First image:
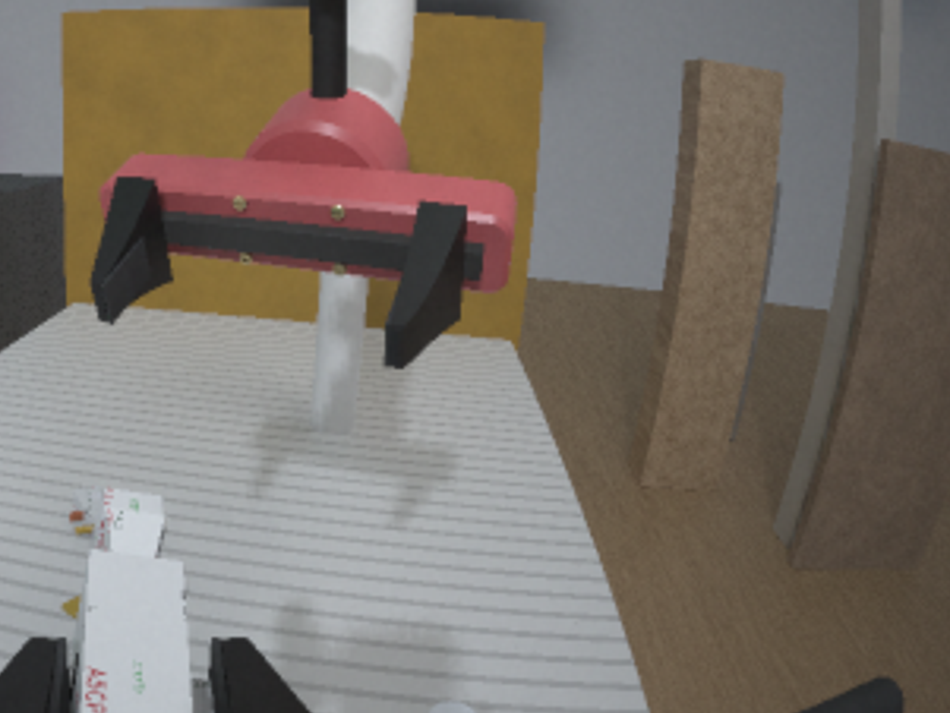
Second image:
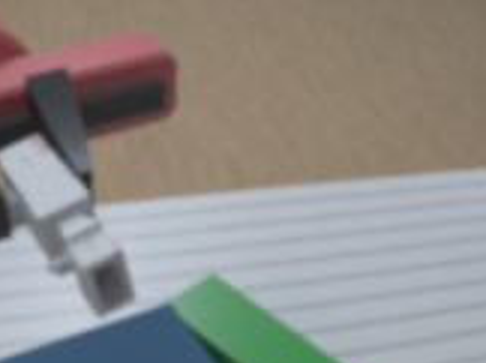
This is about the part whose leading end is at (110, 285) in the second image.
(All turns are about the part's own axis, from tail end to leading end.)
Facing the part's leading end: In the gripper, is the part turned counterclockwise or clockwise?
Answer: Counterclockwise
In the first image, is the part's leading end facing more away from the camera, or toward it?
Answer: Away
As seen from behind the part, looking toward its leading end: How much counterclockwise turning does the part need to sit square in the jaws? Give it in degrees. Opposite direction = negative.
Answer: 10
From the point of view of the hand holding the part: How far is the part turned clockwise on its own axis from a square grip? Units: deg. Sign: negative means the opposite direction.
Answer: 10
